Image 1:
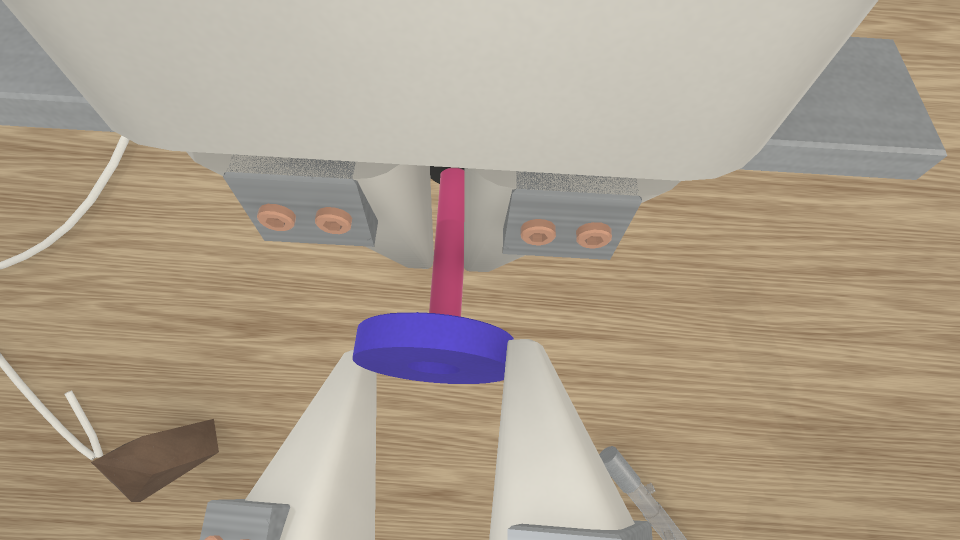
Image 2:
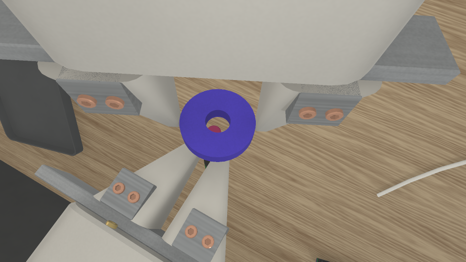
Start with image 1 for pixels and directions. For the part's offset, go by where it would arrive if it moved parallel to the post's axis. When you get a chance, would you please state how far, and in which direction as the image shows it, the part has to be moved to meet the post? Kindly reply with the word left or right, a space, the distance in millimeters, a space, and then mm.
right 1.3 mm
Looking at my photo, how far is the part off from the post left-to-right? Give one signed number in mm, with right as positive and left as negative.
-1.3 mm
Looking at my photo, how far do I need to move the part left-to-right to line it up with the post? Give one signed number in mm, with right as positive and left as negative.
+1.3 mm
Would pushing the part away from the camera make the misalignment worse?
Yes
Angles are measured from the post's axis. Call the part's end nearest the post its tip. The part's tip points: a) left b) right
b
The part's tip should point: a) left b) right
a
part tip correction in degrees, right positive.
-2
